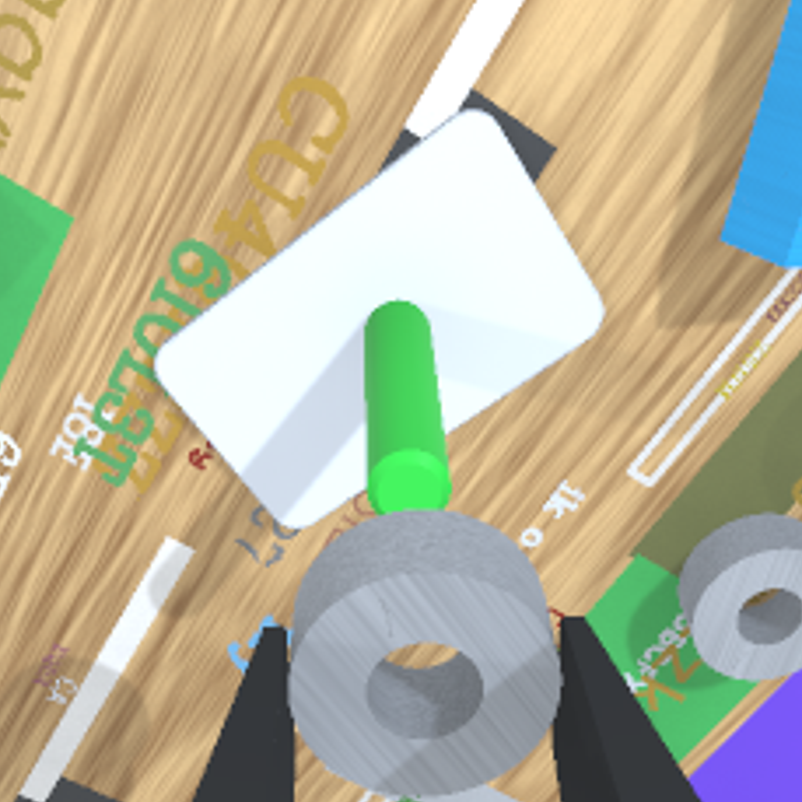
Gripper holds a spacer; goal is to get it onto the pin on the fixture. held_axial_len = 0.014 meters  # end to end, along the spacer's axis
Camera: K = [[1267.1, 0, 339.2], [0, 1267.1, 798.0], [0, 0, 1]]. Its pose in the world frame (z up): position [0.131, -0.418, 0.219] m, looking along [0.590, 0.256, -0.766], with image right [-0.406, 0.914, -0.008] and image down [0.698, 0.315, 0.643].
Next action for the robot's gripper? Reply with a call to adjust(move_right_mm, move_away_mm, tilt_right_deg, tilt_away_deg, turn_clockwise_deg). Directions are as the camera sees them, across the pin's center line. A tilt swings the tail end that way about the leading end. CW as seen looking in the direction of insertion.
adjust(0.0, -0.2, 0, 0, 0)

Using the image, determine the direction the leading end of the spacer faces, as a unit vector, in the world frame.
[0.00, 0.00, -1.00]

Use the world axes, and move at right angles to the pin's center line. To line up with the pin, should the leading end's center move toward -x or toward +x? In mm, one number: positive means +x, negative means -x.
0

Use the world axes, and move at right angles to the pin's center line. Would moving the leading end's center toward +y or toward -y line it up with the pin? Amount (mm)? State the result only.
0 mm

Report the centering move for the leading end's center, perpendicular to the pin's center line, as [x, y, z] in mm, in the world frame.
[-0.2, -0.1, 0.0]

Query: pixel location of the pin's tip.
(409, 494)

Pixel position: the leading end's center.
(419, 622)

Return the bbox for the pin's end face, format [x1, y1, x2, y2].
[376, 463, 441, 523]

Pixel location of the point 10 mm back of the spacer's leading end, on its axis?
(422, 672)

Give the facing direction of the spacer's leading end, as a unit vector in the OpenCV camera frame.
[0.01, -0.64, 0.77]

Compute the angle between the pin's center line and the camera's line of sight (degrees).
27°

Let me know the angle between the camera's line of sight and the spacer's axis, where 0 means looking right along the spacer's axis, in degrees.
32°

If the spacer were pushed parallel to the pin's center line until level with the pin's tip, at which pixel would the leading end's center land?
(409, 495)

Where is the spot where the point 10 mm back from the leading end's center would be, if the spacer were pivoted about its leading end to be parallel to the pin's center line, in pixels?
(422, 672)

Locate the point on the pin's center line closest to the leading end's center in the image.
(418, 620)
